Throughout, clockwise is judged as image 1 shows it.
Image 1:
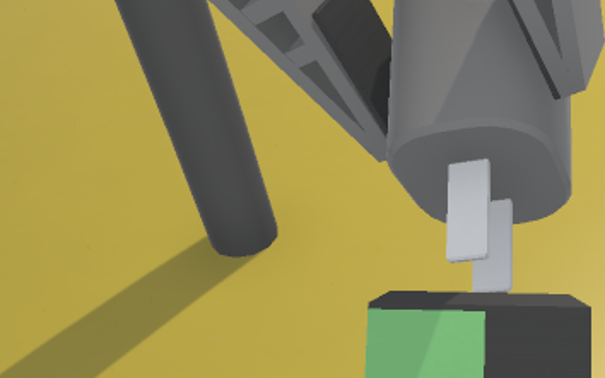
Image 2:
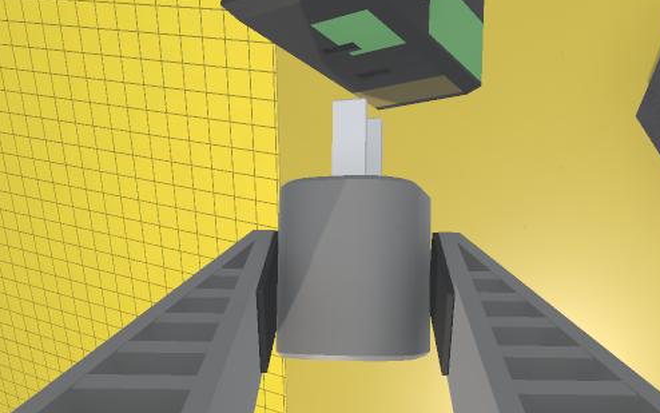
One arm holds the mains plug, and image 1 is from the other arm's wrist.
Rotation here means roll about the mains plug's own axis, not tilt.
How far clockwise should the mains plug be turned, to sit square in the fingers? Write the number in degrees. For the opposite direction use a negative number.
-15
